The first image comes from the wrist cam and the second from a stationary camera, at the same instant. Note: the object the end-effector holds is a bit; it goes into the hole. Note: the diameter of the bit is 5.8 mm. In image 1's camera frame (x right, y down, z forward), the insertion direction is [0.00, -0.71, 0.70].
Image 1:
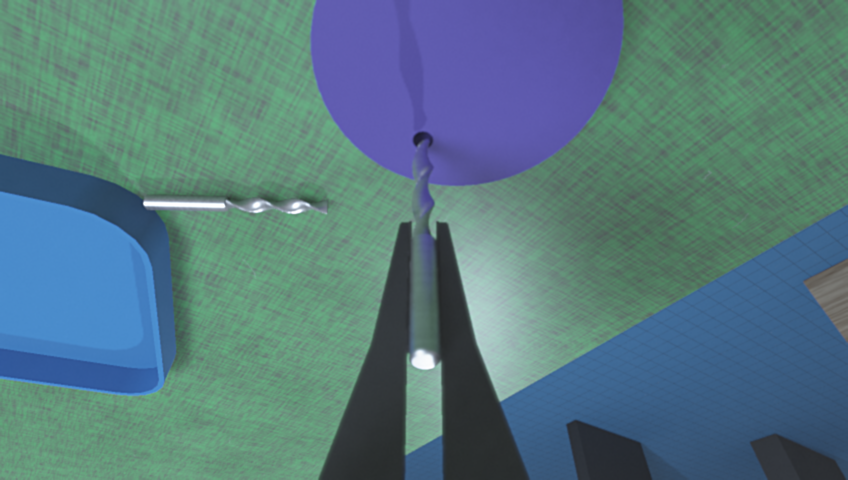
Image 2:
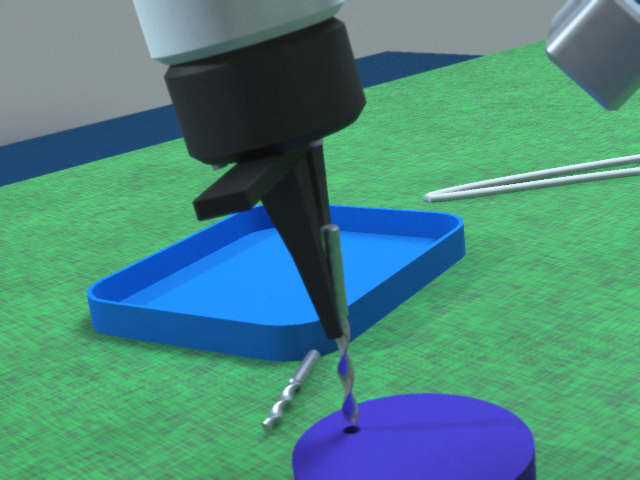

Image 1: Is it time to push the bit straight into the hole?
Yes. It's lined up and straight, so slide it straight in.
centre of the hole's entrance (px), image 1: (422, 140)
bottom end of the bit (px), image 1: (422, 146)
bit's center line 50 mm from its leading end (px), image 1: (424, 285)
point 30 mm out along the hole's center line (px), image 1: (422, 210)
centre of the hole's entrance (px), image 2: (351, 429)
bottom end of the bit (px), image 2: (351, 420)
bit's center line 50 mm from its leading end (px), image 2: (335, 279)
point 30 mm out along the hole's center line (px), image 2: (342, 346)
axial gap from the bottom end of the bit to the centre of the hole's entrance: 3 mm
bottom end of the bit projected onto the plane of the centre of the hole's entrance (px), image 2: (352, 429)
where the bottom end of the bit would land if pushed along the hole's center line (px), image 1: (422, 139)
